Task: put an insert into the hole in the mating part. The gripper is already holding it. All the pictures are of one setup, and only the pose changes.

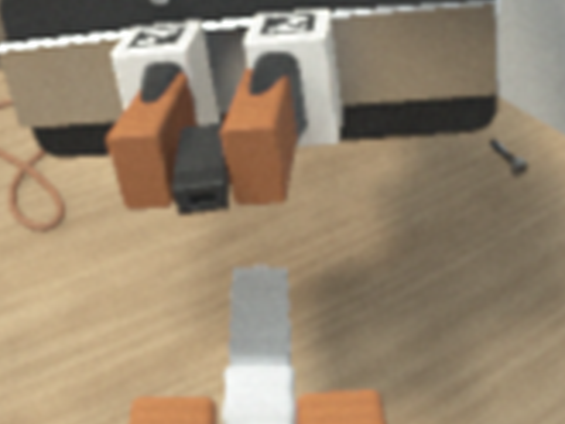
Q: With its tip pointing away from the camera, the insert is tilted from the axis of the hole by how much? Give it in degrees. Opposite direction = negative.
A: -1
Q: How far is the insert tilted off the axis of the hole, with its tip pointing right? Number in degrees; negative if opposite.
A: 2
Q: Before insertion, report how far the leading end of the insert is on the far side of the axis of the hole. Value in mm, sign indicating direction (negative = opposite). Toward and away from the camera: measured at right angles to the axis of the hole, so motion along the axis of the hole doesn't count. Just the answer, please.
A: 2.7
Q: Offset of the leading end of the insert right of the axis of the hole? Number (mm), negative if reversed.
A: 10.0
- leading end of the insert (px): (260, 266)
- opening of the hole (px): (200, 199)

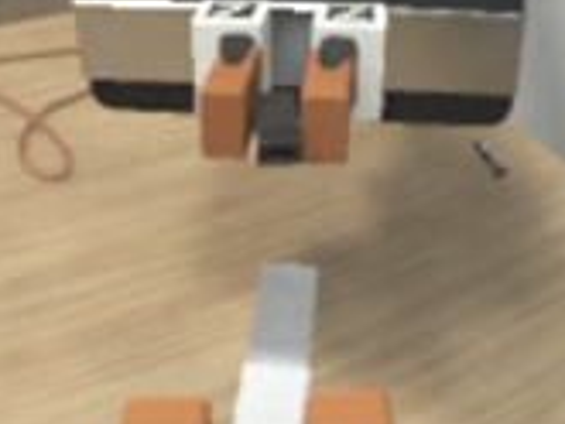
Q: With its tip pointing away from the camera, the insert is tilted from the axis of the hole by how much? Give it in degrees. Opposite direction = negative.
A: 0
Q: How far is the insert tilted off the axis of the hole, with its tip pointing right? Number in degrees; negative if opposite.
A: 8
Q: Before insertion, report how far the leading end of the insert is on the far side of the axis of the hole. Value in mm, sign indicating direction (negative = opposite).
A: -2.2
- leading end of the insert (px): (291, 264)
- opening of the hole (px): (280, 153)

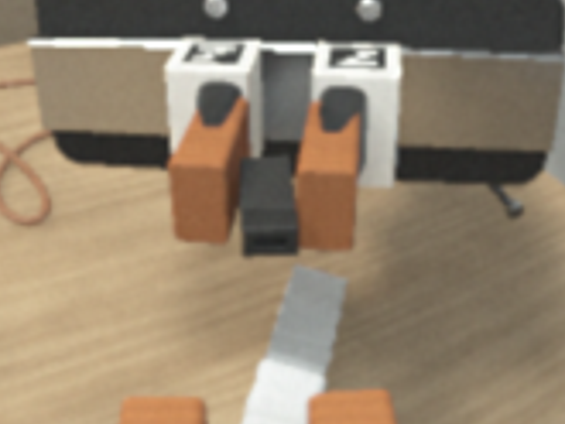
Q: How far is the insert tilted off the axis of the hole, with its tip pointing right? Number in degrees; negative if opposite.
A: 14
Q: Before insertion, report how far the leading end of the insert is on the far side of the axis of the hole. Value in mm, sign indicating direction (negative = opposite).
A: 3.1
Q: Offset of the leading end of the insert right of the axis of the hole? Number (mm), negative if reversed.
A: 7.5
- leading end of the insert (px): (320, 270)
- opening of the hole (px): (270, 243)

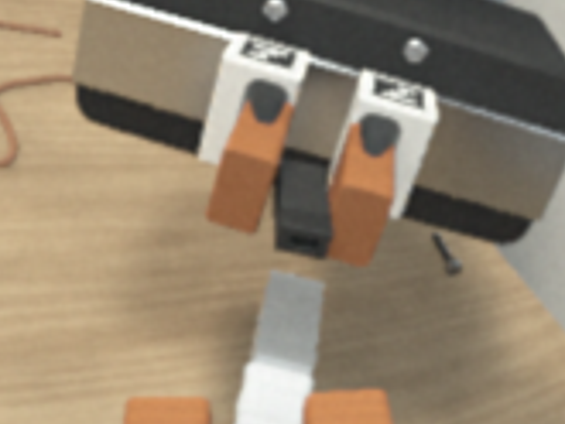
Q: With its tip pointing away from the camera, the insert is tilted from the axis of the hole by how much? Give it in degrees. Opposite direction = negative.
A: 2
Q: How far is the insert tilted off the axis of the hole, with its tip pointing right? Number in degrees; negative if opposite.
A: 7
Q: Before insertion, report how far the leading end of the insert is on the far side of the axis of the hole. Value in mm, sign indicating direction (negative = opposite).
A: -1.0
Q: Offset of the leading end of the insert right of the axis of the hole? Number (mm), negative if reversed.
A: -1.8
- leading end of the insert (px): (295, 276)
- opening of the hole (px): (304, 243)

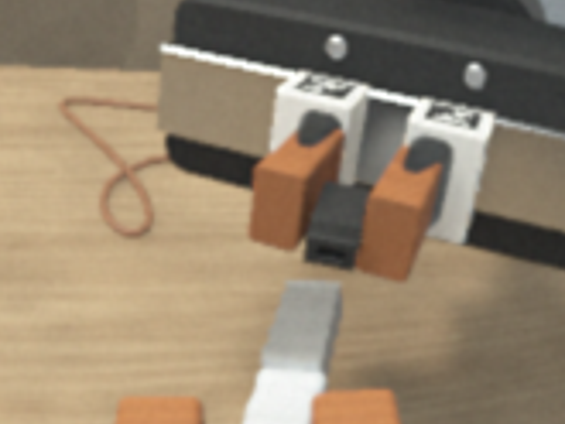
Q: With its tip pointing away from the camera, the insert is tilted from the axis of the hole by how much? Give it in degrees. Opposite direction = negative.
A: -3
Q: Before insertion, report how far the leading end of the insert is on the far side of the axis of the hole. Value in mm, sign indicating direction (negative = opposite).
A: -1.1
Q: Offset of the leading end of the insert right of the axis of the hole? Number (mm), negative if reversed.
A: -0.5
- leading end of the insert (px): (319, 282)
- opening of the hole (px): (330, 253)

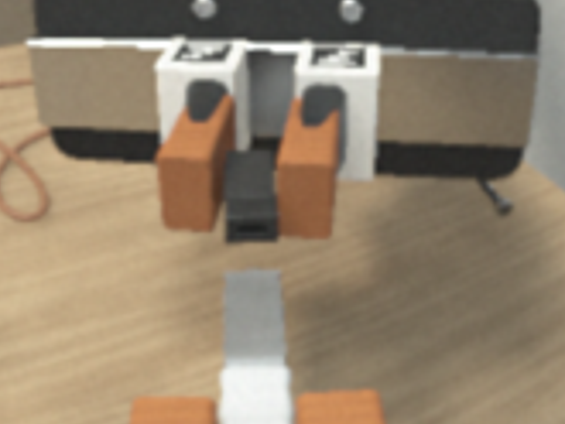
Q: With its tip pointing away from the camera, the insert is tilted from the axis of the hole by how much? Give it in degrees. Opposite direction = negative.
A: 0
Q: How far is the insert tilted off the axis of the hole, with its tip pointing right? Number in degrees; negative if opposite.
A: 0
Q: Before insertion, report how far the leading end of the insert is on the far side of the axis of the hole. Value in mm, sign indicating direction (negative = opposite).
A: 0.0
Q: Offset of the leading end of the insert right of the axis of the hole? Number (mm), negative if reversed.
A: 0.0
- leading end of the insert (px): (252, 270)
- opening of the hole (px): (251, 230)

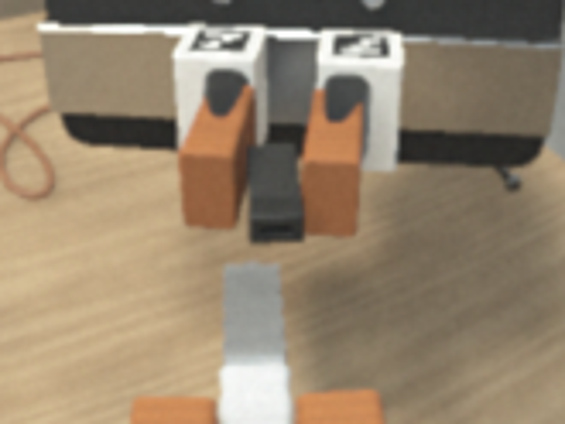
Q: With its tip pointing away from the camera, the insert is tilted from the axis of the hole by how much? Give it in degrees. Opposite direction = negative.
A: 0
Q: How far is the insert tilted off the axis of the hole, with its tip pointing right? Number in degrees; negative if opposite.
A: 0
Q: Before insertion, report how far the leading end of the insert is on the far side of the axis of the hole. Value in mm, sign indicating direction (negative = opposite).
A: -0.3
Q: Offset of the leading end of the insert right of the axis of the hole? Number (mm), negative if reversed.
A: -4.4
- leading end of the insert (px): (251, 262)
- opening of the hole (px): (276, 230)

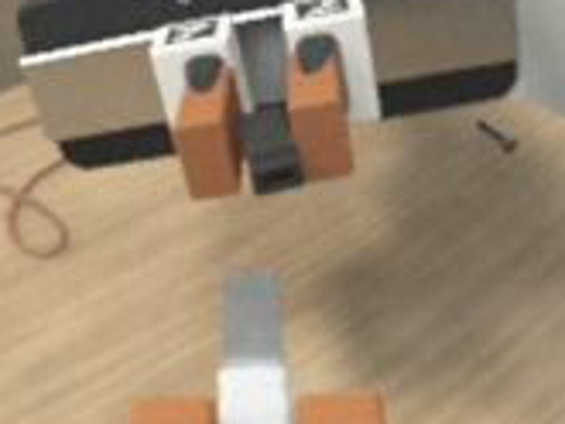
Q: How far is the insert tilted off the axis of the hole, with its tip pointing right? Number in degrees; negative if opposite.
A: 5
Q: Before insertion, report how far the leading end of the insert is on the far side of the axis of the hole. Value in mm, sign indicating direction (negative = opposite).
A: 5.5
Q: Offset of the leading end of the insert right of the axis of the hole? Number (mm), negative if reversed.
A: -8.5
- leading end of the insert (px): (248, 272)
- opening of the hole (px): (277, 178)
